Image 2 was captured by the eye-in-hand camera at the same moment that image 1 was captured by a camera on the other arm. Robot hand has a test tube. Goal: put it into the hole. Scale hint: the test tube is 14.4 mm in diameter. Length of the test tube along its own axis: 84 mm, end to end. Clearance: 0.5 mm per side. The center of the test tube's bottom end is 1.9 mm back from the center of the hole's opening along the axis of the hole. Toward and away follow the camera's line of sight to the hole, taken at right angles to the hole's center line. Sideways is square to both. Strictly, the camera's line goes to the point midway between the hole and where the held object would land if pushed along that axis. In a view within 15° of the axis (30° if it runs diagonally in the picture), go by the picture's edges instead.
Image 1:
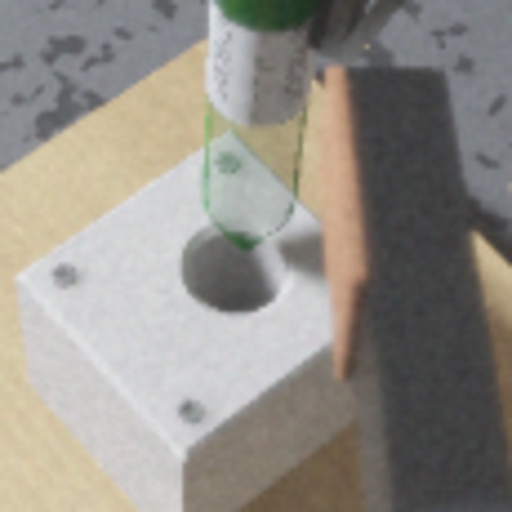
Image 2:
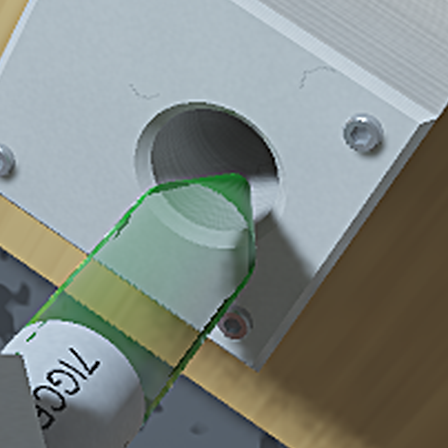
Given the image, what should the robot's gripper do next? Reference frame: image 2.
Shift the test tube 3.1 mm left and 2.4 mm away from the camera. Then push it straight in.
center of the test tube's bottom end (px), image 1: (245, 241)
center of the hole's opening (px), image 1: (237, 267)
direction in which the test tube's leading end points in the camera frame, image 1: [-0.01, 0.50, 0.86]
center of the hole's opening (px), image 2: (209, 176)
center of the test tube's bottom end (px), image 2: (235, 187)
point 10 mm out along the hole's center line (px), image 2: (174, 217)
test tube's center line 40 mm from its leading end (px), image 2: (81, 377)
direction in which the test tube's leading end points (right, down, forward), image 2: [0.47, -0.45, 0.76]
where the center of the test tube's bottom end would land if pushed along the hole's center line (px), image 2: (241, 180)
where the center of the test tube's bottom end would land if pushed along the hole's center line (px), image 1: (245, 247)
